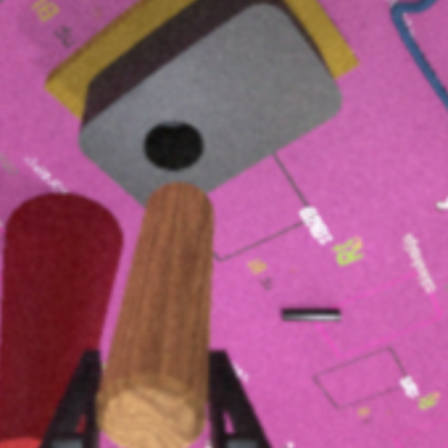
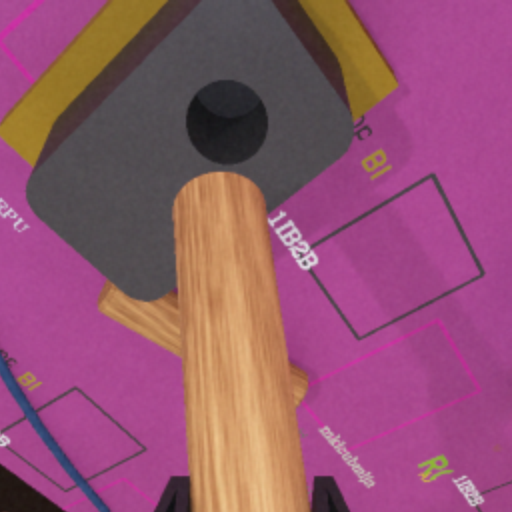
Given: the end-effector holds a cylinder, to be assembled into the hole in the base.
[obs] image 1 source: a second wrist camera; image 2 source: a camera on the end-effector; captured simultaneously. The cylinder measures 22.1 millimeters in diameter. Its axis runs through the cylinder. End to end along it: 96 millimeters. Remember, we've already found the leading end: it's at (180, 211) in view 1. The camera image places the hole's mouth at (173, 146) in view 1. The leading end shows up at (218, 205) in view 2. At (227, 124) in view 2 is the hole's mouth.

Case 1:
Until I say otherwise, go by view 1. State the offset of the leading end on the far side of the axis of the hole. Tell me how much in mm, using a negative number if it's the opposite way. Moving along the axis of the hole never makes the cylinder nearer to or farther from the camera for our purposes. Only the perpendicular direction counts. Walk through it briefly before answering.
View 1: leading end at (180, 211), hole at (173, 146)
View 2: leading end at (218, 205), hole at (227, 124)
Let g be the gap along the axis, d the offset away from view 1's camera, and s the offset to the right in view 1
s ≈ 1.2 mm
In view 1 it looks 20.9 mm out along the axis: 0.54 g + 0.84 d = 20.9
In view 2 it looks 17.6 mm out along the axis: 0.37 g - 0.92 d + 0.13 s = 17.6
Solving: g = 42.0 mm, d = -2.1 mm
Answer: -2.1

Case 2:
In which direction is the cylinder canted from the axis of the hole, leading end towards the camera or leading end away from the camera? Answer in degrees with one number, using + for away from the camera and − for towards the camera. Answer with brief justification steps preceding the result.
Leading end at (180, 211)
50 mm back along its center line: (168, 295)
If it were straight, that would be at (185, 330)
The difference has a component of 31.1 px towards the camera
At about 2.6 px/mm, that's 31.1 / 2.6 = 12.0 mm
Its back end leans asin(12.0 / 50) = 14° that way, so its leading end points away from the camera
Answer: 14
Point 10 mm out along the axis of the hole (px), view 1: (174, 161)
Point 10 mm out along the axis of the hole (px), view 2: (226, 139)
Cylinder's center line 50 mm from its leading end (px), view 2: (236, 373)
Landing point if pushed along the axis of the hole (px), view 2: (223, 132)
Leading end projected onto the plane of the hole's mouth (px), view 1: (176, 141)

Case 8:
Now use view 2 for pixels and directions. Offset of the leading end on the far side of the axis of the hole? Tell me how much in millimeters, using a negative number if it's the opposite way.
2.3

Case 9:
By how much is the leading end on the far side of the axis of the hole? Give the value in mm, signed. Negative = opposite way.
2.3
